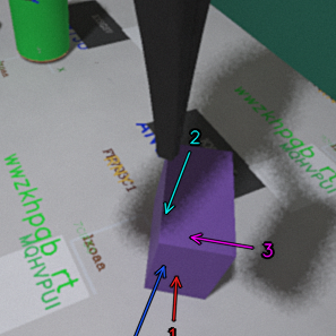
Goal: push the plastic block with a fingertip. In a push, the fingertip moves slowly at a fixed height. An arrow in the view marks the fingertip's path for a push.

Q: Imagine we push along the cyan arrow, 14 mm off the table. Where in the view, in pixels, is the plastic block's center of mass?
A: (187, 221)

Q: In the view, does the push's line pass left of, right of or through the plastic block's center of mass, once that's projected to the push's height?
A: Left of it

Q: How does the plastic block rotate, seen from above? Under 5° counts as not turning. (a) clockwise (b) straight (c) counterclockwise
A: c
